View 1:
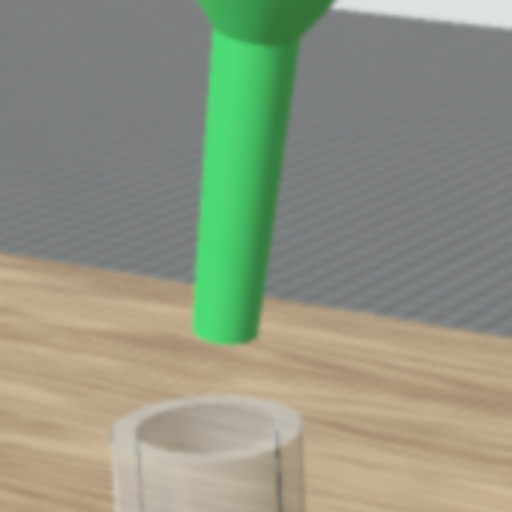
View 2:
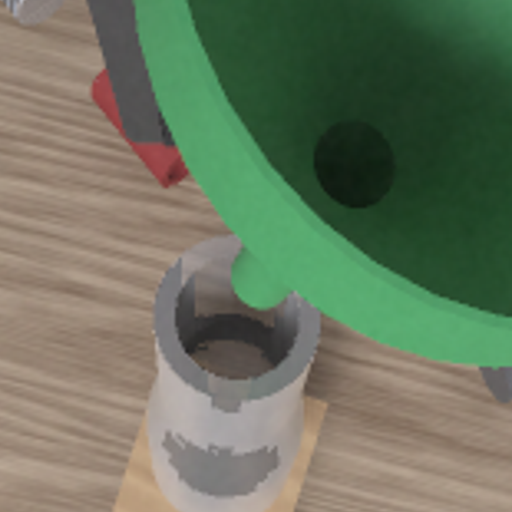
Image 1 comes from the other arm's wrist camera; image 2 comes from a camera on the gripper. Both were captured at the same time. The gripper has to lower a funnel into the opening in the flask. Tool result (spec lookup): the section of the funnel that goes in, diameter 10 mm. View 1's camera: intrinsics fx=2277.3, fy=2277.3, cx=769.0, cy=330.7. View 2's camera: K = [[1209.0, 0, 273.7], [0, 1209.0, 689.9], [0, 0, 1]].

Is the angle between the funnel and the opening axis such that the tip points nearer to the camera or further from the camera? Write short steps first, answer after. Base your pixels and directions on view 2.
Tip at (260, 277)
50 mm back along its center line: (393, 117)
If it were straight, that would be at (294, 66)
The difference has a component of 28.1 px nearer to the camera
At about 11.2 px/mm, that's 28.1 / 11.2 = 2.5 mm
Its top leans asin(2.5 / 50) = 3° that way, so its tip points further from the camera
Answer: Further
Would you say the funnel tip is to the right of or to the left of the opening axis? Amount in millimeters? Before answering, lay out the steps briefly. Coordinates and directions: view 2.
Tip at (260, 277), opening at (237, 318)
Gap along the axis ≈ 12.6 mm
Pushed straight in, it lands at (255, 310)
Its miss has a component of 16.8 px to the right
Scale that way ≈ 7.23 px/mm
Offset = 16.8 / 7.23 = 2.3 mm
Answer: Right, 2.3 mm
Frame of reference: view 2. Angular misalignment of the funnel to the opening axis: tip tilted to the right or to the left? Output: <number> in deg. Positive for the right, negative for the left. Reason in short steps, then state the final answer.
Tip at (260, 277)
50 mm back along its center line: (393, 117)
If it were straight, that would be at (294, 66)
The difference has a component of 106.0 px to the right
At about 11.4 px/mm, that's 106.0 / 11.4 = 9.3 mm
Its top leans asin(9.3 / 50) = 11° that way, so its tip points to the left
Answer: -11
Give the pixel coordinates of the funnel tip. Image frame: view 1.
(225, 330)
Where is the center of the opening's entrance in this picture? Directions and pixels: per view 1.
(207, 427)
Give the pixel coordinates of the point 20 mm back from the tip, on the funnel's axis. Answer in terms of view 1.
(241, 181)
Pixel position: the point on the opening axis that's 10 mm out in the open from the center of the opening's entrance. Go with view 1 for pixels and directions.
(203, 351)
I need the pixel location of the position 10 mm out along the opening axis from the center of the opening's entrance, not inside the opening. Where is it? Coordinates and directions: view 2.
(240, 292)
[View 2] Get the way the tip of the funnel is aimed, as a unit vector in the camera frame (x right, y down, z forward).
[-0.24, -0.05, 0.97]
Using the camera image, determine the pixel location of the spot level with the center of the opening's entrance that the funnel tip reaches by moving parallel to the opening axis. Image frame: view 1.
(230, 426)
